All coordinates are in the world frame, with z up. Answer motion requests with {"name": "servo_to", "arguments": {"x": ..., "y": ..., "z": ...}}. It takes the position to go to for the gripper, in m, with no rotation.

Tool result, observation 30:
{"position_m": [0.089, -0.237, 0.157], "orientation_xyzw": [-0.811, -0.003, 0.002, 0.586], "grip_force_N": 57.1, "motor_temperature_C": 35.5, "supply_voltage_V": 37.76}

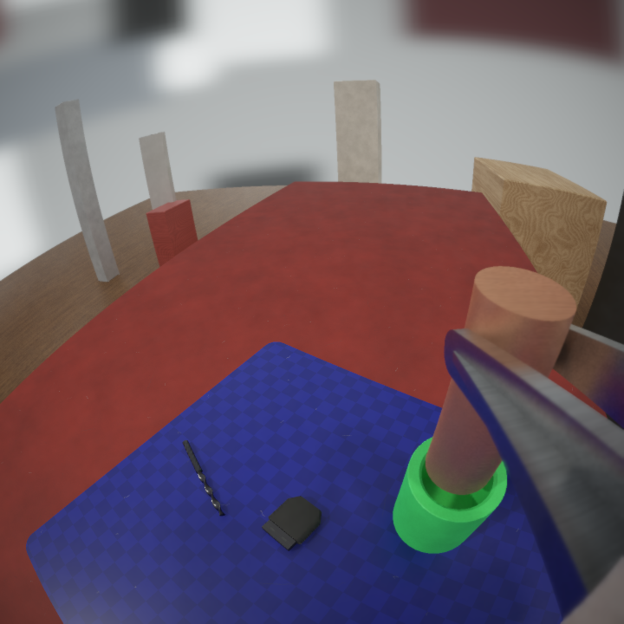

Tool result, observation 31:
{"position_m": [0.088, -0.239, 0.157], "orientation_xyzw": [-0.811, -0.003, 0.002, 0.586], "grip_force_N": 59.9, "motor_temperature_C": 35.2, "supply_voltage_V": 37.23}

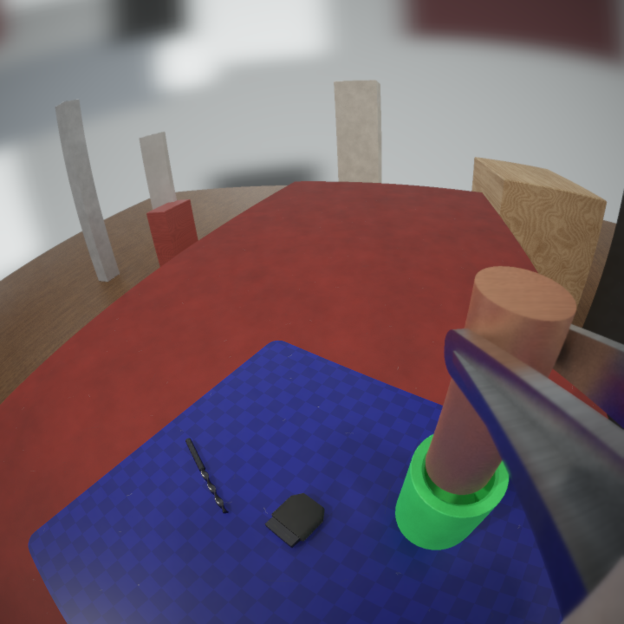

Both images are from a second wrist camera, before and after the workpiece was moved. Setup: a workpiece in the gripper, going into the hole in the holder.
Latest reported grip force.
59.9 N

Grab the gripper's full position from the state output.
[0.088, -0.239, 0.157]
